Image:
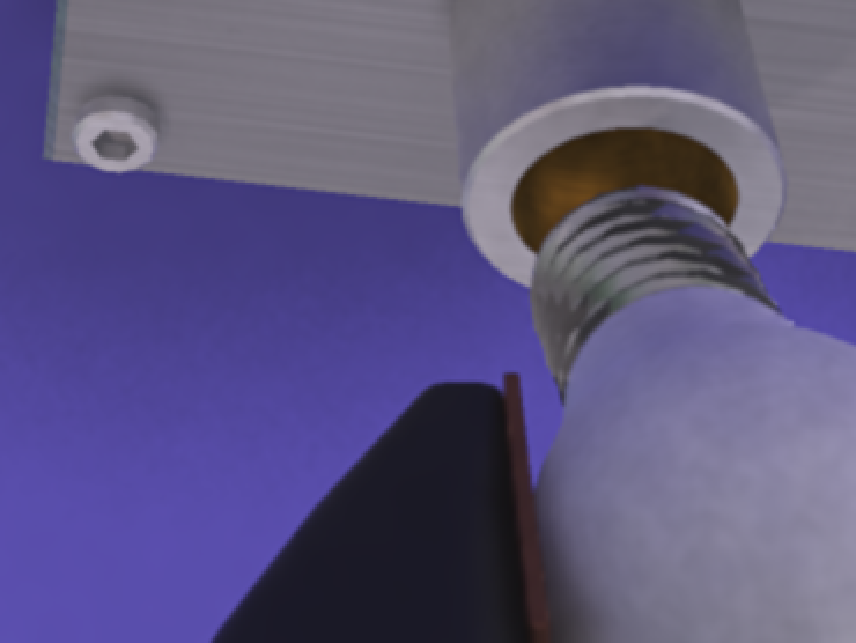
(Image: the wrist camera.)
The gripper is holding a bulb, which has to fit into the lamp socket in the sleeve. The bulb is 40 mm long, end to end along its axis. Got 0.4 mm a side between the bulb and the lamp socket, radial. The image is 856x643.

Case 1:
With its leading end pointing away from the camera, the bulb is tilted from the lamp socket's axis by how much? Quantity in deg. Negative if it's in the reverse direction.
+23
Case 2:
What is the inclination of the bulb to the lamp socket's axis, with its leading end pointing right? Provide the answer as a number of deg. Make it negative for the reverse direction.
-8
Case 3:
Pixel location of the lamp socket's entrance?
(623, 205)
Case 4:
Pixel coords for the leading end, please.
(636, 283)
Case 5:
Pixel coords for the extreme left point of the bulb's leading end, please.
(531, 303)
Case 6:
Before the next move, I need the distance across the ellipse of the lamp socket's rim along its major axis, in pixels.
228 px
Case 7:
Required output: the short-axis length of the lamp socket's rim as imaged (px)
150 px
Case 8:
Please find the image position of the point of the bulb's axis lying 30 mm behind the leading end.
(774, 584)
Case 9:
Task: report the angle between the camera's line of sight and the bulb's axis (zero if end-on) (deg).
29°
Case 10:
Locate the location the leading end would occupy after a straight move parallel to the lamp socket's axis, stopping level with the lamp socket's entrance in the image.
(623, 208)
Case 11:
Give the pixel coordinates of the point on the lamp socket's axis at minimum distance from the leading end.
(637, 281)
